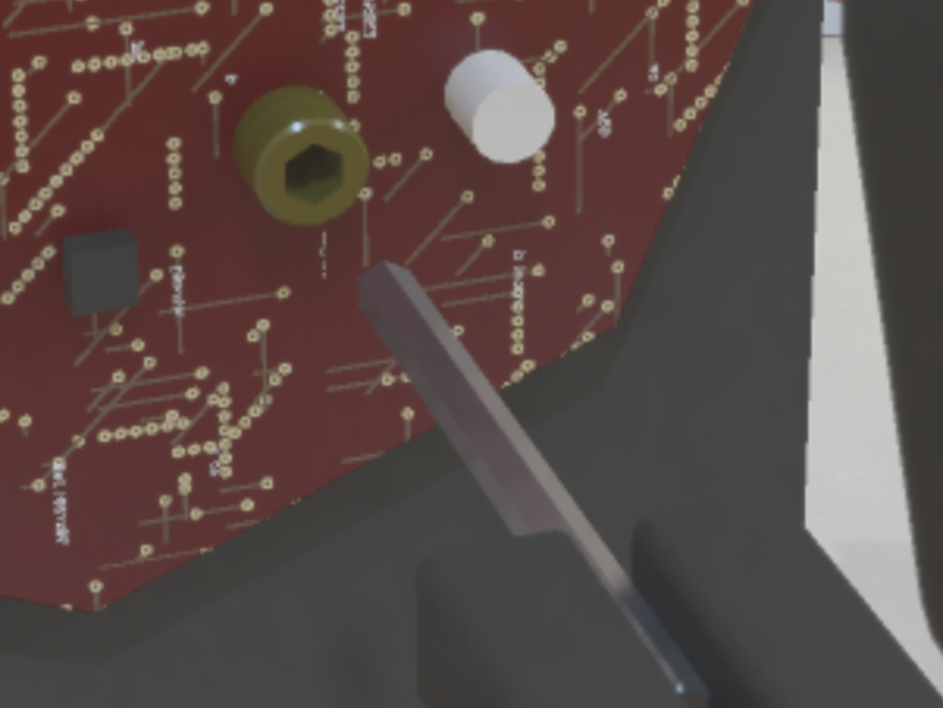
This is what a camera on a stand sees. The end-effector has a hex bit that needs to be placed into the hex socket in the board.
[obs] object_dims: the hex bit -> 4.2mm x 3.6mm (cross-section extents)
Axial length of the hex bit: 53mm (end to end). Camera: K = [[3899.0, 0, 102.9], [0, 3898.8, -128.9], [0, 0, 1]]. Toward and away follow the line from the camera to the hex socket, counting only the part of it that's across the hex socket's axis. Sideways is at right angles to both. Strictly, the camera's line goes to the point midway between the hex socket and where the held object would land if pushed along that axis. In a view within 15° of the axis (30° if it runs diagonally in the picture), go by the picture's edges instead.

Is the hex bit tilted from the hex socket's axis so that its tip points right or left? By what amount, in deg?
0 deg
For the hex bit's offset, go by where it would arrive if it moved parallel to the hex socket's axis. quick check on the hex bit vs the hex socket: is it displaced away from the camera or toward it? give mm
toward the camera, 0.7 mm
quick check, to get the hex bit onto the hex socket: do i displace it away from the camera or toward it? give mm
away from the camera, 0.7 mm
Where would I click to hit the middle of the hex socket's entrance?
[313, 174]
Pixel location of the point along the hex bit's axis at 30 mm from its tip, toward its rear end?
[537, 508]
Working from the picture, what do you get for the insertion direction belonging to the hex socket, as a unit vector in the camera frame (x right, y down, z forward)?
[-0.25, -0.36, 0.90]
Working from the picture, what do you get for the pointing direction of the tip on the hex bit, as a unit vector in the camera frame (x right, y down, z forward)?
[-0.25, -0.36, 0.90]
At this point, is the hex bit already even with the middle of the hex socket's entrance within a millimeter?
no
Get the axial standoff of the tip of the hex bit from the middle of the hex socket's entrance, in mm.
18.0 mm
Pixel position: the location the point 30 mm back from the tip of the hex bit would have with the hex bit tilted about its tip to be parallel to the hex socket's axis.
[536, 508]
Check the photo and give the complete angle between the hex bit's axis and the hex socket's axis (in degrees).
0 deg
